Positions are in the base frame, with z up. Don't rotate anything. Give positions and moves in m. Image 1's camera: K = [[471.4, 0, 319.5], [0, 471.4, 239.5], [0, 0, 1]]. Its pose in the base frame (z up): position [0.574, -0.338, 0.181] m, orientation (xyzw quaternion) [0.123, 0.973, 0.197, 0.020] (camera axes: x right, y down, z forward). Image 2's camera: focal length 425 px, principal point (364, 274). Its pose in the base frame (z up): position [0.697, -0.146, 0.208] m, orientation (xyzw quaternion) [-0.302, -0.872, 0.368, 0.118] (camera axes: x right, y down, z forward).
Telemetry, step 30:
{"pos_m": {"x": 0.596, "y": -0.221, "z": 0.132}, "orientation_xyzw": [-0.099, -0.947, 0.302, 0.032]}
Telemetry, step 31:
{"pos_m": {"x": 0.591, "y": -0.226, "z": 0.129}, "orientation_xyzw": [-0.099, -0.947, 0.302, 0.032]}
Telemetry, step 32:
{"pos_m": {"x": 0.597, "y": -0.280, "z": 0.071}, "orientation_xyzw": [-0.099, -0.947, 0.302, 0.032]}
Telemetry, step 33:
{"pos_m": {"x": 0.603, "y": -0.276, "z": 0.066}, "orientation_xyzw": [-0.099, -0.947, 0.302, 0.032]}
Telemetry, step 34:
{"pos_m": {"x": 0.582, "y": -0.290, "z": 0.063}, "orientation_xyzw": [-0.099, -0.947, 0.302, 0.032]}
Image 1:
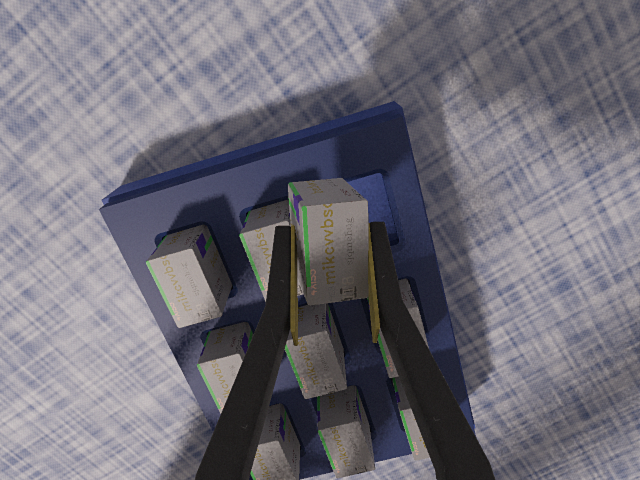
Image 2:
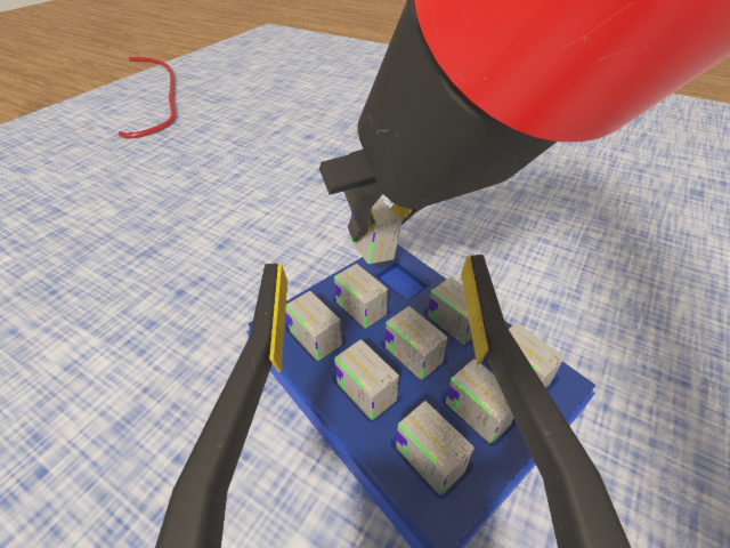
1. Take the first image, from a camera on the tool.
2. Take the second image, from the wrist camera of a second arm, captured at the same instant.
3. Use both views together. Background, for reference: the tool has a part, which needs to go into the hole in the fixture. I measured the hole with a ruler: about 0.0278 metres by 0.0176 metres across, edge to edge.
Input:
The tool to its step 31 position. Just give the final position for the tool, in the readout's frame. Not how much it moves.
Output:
{"x": 0.591, "y": -0.226, "z": 0.129}
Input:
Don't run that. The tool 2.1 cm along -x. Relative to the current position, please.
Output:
{"x": -0.021, "y": 0.000, "z": 0.000}
